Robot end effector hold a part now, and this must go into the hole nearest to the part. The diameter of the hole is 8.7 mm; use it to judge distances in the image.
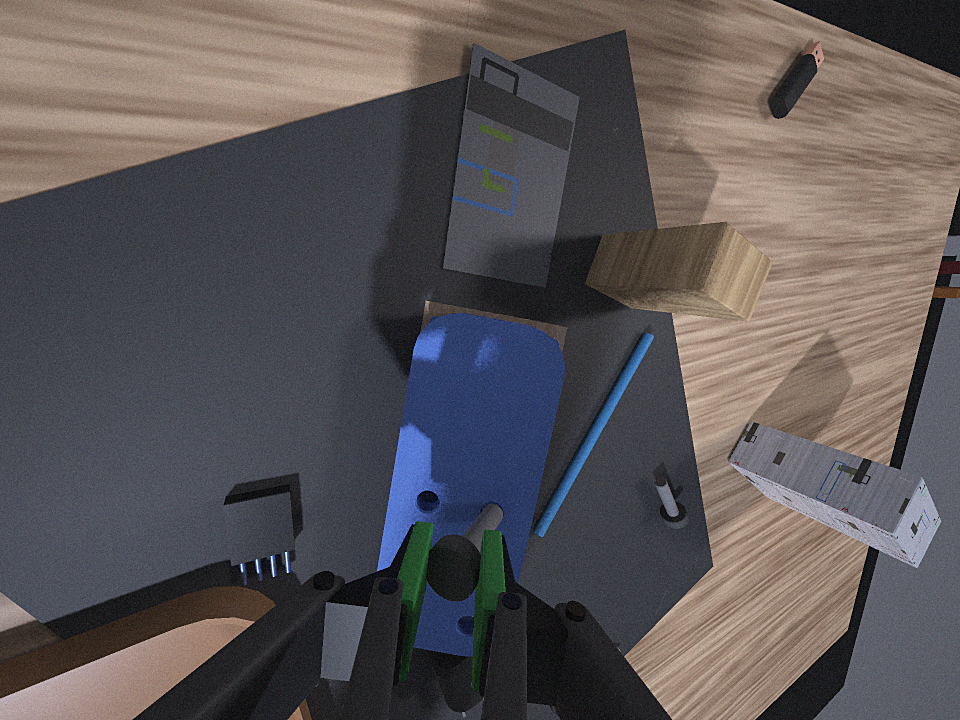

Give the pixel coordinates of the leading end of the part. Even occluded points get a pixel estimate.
[494, 512]
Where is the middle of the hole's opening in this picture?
[490, 513]
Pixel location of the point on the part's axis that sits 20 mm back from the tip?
[474, 539]
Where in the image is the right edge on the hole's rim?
[501, 513]
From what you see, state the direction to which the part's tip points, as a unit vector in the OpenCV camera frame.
[0.38, -0.09, 0.92]
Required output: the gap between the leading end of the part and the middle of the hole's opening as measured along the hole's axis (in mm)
1
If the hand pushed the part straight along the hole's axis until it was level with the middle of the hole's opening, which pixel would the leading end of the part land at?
[494, 510]
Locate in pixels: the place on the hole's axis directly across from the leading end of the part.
[490, 515]
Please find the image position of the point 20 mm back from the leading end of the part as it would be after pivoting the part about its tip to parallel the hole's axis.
[495, 544]
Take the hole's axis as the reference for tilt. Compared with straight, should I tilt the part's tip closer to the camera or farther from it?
Closer to the camera.
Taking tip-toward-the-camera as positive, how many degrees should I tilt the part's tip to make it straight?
3 degrees
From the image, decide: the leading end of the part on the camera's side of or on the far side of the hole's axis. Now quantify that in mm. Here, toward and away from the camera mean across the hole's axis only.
1 mm to the camera's side
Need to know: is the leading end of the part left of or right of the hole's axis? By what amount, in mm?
1 mm right
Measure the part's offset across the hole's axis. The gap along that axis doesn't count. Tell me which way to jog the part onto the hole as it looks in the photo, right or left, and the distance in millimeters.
Left, 1 millimeter
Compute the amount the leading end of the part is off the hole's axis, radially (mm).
2
